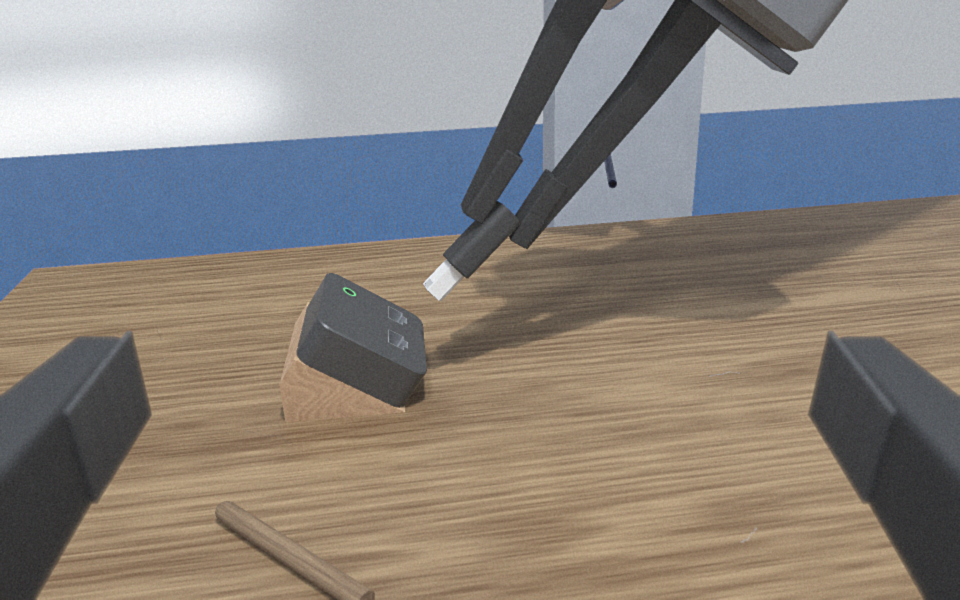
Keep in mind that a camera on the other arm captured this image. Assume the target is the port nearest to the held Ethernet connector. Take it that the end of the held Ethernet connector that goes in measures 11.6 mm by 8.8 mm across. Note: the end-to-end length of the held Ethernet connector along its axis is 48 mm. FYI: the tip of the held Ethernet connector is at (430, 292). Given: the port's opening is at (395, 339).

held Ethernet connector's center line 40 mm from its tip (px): (494, 224)
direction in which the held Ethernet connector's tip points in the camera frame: [-0.69, 0.72, 0.03]
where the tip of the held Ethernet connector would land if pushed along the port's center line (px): (402, 336)
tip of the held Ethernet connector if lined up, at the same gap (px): (424, 294)
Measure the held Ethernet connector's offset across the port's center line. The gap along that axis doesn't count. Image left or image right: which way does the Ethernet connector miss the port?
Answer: Image right
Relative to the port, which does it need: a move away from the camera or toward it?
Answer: toward
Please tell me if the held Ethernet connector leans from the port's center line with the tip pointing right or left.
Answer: left
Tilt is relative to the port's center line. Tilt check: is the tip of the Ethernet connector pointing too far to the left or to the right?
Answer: left
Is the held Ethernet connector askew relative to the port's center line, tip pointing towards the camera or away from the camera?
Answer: towards
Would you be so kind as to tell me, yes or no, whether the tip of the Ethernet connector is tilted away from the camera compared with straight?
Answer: No
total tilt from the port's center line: 18.0°
